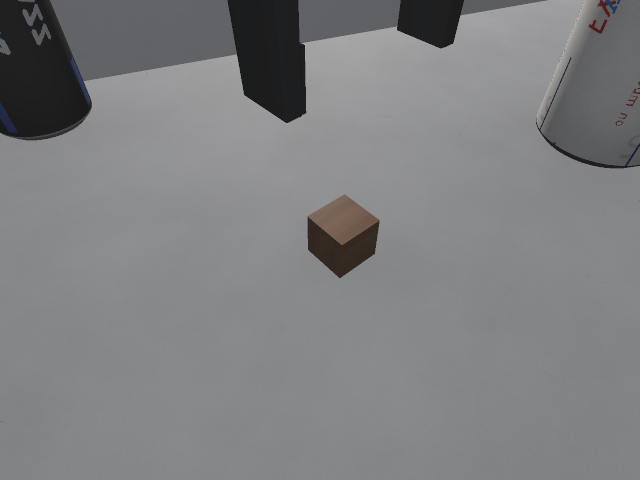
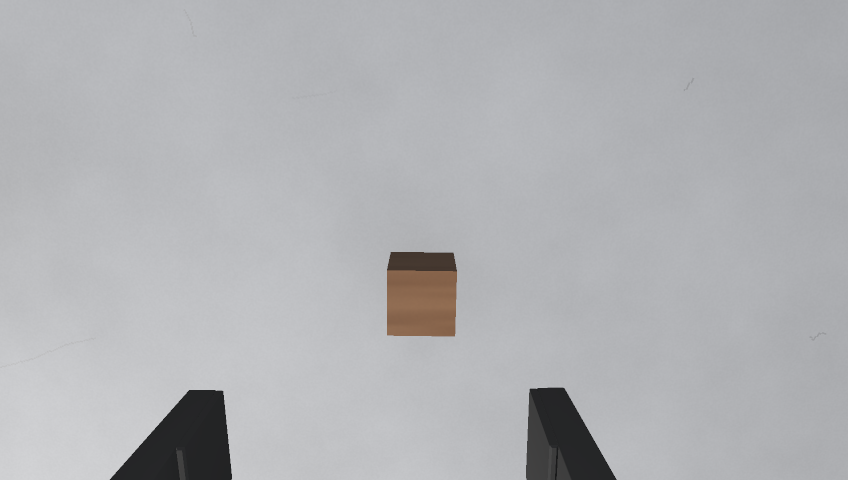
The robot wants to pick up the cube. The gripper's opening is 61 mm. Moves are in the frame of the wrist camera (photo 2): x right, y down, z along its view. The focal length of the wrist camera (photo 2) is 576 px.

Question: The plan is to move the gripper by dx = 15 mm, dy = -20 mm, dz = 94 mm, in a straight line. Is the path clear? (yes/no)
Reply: no
